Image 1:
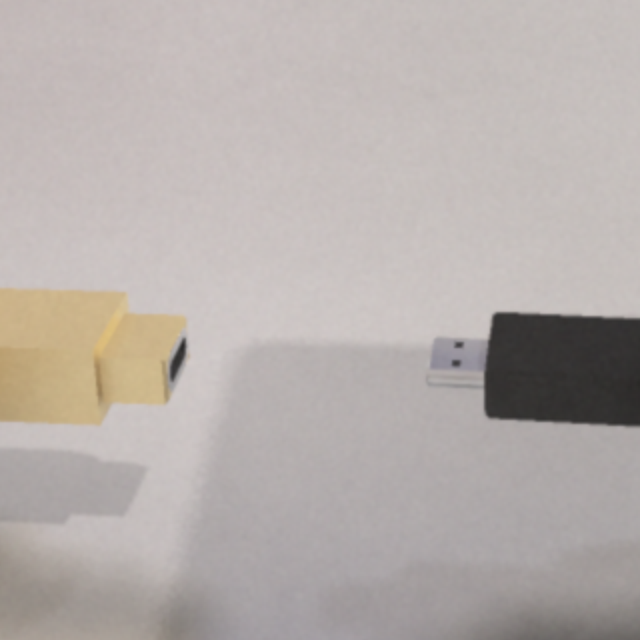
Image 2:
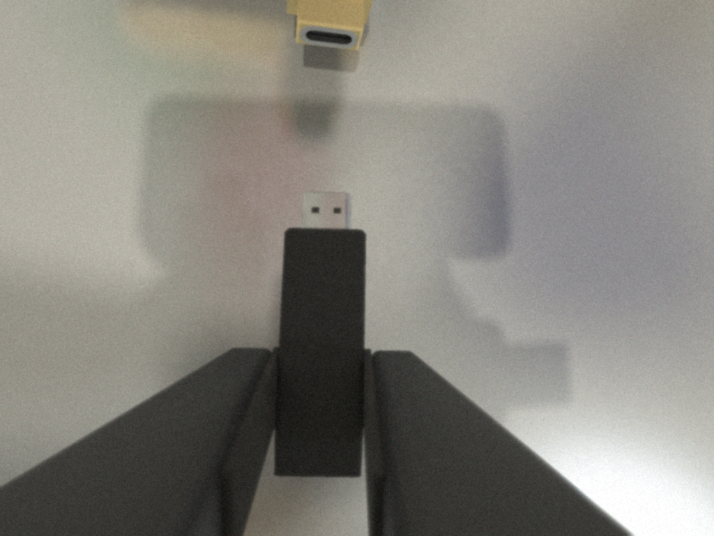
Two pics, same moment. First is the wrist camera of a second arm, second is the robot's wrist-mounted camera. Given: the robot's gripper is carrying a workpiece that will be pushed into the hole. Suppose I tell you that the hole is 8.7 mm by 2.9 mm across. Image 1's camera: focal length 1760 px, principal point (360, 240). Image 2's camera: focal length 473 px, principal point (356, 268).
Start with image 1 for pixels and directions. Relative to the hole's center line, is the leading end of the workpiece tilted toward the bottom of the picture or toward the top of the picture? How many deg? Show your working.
Leading end at (430, 361)
20 mm back along its center line: (598, 369)
If it were straight, that would be at (598, 366)
The difference has a component of 2.9 px toward the bottom of the picture
At about 8.5 px/mm, that's 2.9 / 8.5 = 0.3 mm
Its back end leans asin(0.3 / 20) = 1° that way, so its leading end points toward the top of the picture
=> 1° up

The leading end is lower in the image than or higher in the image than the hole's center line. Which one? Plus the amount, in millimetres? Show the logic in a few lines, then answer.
Leading end at (430, 361), hole at (177, 359)
Gap along the axis ≈ 30.9 mm
Pushed straight in, it lands at (178, 352)
Its miss has a component of 6.9 px toward the top of the picture
Scale that way ≈ 8.22 px/mm
Offset = 6.9 / 8.22 = 0.8 mm
=> 0.8 mm higher

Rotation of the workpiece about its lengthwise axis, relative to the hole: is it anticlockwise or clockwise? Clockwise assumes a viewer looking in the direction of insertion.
anticlockwise

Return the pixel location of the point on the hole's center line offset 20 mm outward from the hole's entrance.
(340, 365)

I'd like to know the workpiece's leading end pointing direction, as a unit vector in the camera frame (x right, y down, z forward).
[-0.99, -0.04, 0.14]

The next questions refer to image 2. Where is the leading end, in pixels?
(327, 193)

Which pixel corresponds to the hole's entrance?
(329, 37)

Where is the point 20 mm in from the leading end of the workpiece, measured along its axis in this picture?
(323, 311)

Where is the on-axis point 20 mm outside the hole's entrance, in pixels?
(326, 137)

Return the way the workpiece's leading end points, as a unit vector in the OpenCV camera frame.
[0.02, -0.98, 0.19]

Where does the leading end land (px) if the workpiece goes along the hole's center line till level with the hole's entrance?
(331, 34)
